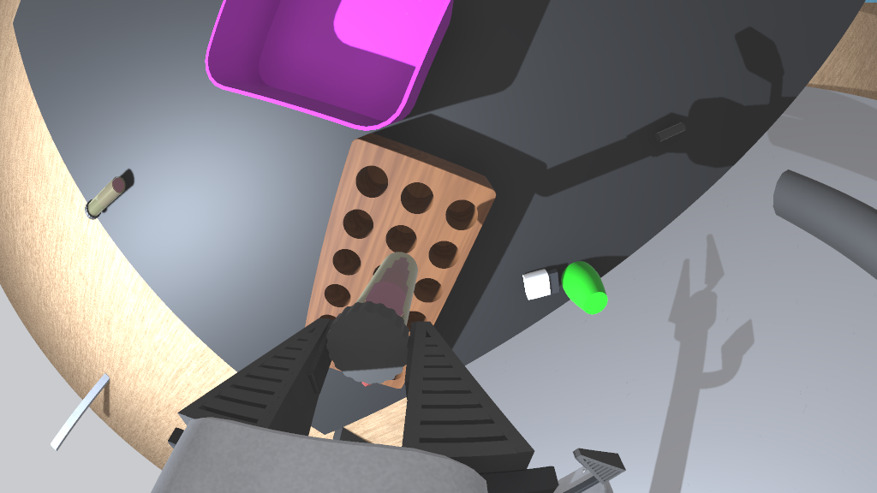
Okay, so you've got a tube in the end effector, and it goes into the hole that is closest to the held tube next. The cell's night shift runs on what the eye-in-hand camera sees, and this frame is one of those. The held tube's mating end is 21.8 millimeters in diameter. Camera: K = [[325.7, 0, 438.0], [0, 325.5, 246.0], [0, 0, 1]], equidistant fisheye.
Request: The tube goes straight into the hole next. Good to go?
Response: Not yet. Tilt the tube's rear end 3 degrees to the right and 13 degrees further from the camera, pivoting on its leading end. Move the tube 3.6 mm to the left and 5.2 mm further from the camera. Then slide it straight in.
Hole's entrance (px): [401, 239]
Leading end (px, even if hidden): [399, 269]
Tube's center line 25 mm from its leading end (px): [394, 282]
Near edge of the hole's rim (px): [404, 225]
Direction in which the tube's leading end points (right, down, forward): [0.00, -0.20, 0.98]
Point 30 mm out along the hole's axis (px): [396, 257]
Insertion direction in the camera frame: [0.00, -0.41, 0.91]
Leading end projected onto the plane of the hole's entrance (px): [407, 234]
